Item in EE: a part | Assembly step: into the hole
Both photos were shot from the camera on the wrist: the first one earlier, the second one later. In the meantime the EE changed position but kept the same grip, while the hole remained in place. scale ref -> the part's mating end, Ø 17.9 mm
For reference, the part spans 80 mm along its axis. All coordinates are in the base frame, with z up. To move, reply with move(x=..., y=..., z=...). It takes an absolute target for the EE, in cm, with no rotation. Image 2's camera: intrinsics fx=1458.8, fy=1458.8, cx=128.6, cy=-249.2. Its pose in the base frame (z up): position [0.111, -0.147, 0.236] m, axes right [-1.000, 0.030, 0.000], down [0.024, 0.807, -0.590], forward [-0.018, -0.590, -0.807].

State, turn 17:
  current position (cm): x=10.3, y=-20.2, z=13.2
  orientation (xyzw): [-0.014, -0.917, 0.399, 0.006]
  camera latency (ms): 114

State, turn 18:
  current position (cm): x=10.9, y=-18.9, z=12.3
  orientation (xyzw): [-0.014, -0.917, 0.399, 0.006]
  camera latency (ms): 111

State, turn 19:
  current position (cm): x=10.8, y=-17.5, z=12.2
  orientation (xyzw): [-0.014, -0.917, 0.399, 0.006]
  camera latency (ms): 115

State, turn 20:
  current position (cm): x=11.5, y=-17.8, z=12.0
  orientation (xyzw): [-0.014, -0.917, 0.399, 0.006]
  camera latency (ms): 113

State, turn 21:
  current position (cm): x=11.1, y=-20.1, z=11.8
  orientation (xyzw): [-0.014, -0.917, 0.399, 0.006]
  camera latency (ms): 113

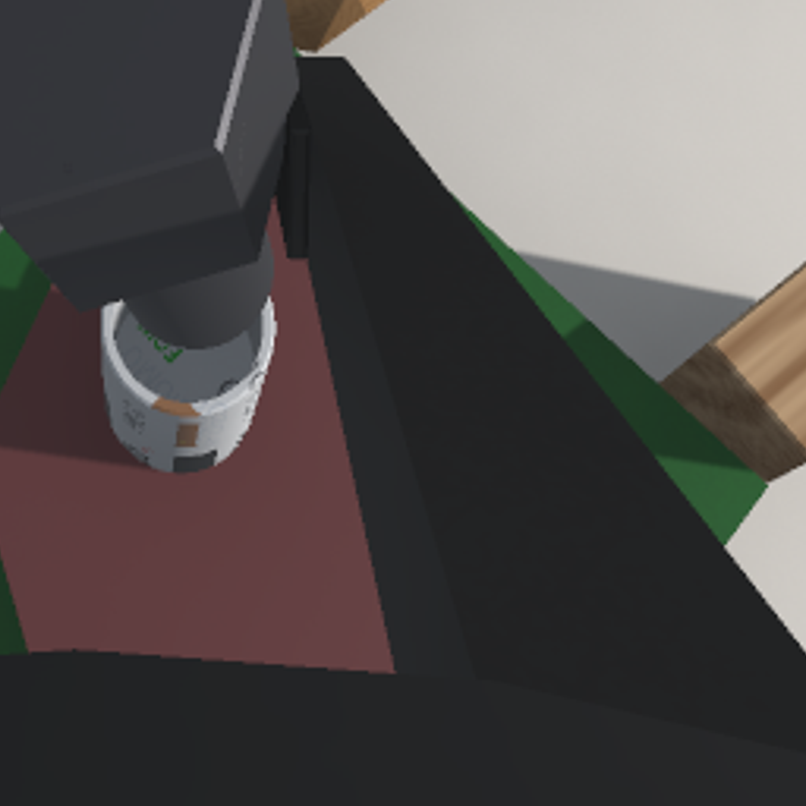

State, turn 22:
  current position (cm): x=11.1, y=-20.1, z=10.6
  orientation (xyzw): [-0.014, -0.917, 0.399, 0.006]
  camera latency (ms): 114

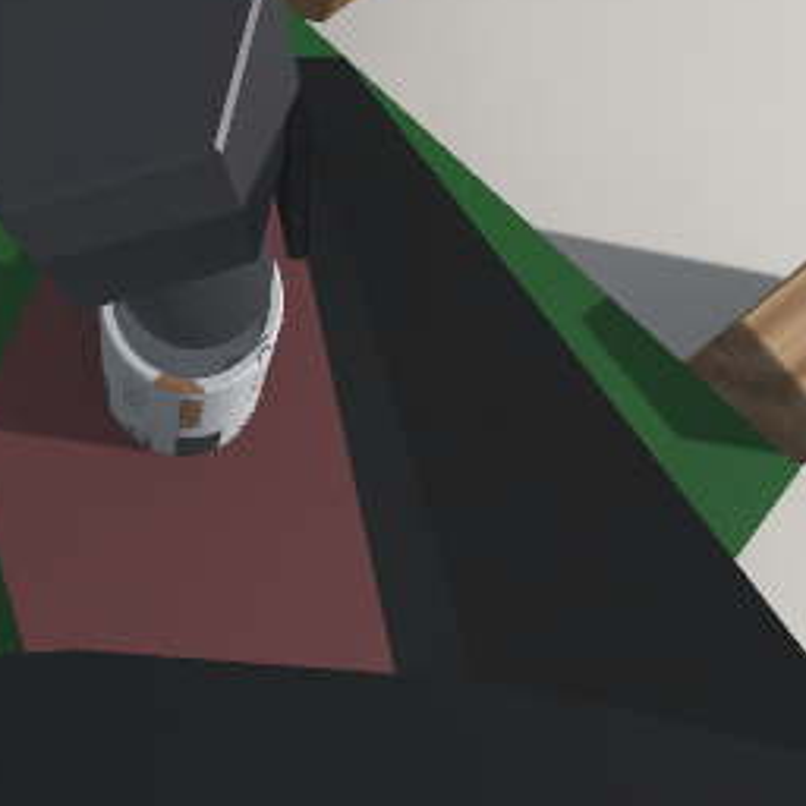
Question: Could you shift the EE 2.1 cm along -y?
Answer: move(x=11.1, y=-22.2, z=10.6)
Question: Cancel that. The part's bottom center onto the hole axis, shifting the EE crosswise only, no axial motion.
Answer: move(x=11.2, y=-20.1, z=10.6)
